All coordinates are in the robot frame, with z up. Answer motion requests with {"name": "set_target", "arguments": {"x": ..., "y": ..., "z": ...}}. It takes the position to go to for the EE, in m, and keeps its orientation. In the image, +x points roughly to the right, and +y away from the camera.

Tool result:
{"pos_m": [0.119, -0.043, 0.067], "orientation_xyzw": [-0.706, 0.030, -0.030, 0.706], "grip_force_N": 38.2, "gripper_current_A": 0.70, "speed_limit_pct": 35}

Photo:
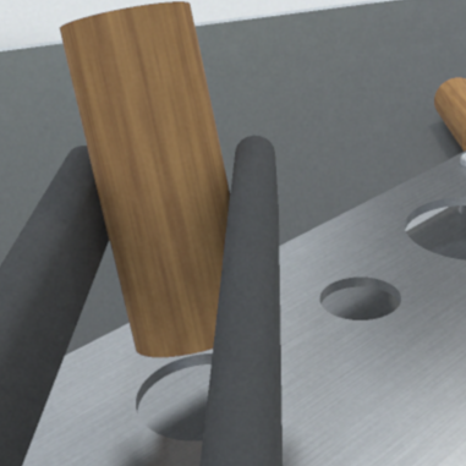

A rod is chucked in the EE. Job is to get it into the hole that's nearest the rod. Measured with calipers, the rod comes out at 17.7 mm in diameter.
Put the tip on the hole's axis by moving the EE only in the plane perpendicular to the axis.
{"name": "set_target", "arguments": {"x": 0.119, "y": -0.043, "z": 0.067}}
